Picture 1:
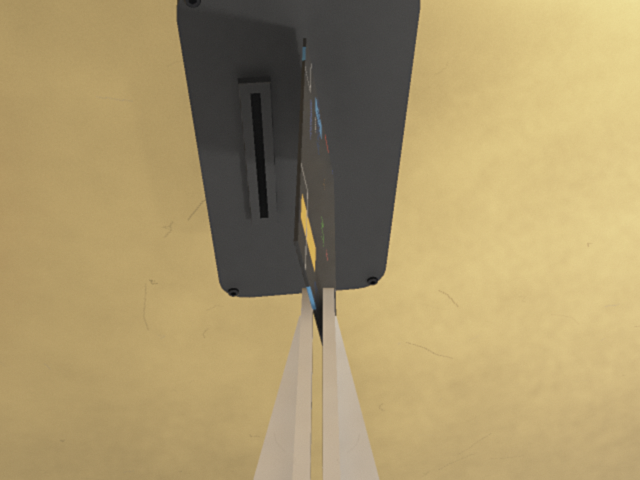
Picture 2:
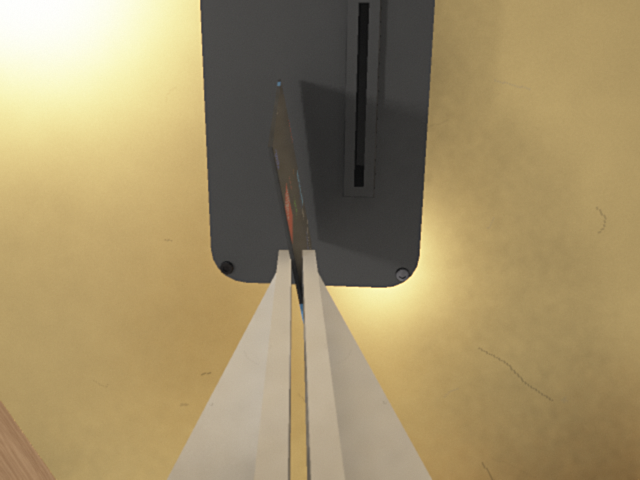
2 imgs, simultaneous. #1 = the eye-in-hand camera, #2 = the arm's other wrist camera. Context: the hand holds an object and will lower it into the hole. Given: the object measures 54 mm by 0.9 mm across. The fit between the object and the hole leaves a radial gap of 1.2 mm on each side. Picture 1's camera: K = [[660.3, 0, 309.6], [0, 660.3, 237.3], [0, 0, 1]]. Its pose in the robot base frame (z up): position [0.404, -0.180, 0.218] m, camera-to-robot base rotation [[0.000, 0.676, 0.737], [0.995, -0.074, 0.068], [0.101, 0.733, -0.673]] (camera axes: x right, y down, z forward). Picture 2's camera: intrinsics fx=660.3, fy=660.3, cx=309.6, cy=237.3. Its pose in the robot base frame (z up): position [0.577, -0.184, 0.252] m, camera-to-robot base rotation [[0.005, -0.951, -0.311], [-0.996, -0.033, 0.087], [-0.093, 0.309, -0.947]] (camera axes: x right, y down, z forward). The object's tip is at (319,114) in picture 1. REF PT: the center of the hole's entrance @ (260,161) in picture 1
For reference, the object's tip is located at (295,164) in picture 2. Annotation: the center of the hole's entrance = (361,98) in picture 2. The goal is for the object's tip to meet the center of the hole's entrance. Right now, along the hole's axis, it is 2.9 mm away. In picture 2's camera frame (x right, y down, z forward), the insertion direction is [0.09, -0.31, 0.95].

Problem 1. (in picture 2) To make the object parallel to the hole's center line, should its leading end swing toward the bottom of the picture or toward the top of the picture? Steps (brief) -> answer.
Leading end at (295,164)
50 mm back along its center line: (296,217)
If it were straight, that would be at (272,205)
The difference has a component of 11.8 px toward the bottom of the picture
At about 3.89 px/mm, that's 11.8 / 3.89 = 3.0 mm
Its rear end leans asin(3.0 / 50) = 3° that way, so its leading end points toward the top of the picture
Answer: Down

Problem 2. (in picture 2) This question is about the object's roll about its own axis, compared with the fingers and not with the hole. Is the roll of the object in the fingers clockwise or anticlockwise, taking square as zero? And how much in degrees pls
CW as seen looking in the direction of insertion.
Anticlockwise, 10°

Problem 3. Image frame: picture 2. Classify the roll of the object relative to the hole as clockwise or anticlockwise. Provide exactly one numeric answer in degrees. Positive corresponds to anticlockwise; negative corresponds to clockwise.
10

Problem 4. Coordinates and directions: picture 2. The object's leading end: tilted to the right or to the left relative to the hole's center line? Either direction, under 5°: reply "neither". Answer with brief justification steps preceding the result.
Leading end at (295,164)
50 mm back along its center line: (296,217)
If it were straight, that would be at (272,205)
The difference has a component of 23.1 px to the right
At about 4.01 px/mm, that's 23.1 / 4.01 = 5.8 mm
Its rear end leans asin(5.8 / 50) = 7° that way, so its leading end points to the left
Answer: Left

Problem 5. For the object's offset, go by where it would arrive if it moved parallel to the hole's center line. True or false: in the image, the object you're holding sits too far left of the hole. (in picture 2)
True

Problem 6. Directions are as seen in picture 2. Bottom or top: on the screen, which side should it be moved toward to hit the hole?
top

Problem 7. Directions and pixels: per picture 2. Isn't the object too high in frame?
No
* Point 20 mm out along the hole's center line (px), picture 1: (263,201)
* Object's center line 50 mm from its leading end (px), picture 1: (319,219)
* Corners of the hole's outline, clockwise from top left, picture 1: (250,93), (260,92), (268,217), (260,218)
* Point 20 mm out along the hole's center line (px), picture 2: (359,106)
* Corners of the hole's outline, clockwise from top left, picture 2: (358,2), (369,2), (363,187), (353,186)
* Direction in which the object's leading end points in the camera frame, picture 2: [-0.02, -0.37, 0.93]
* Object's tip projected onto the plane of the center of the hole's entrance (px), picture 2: (296,162)
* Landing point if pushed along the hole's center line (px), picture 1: (318,109)
